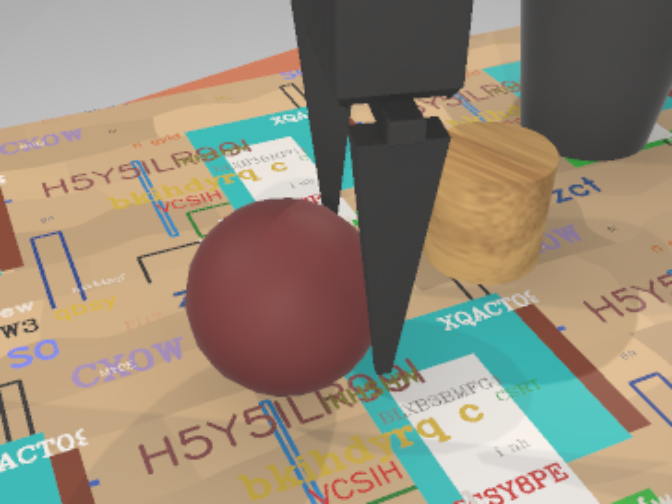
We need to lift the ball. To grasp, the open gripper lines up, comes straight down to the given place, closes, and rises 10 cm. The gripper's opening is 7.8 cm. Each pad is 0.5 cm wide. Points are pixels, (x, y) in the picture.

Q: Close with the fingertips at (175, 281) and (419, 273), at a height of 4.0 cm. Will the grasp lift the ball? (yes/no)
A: yes
